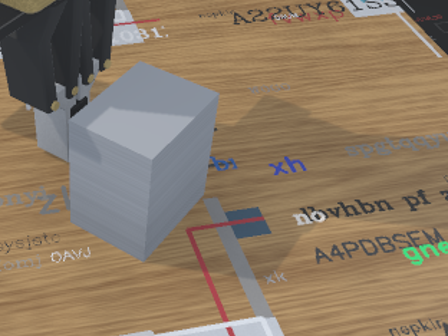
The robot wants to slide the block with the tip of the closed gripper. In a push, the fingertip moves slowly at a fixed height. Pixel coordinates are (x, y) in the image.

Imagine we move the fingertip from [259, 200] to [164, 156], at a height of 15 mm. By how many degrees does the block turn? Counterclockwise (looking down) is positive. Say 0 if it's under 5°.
21
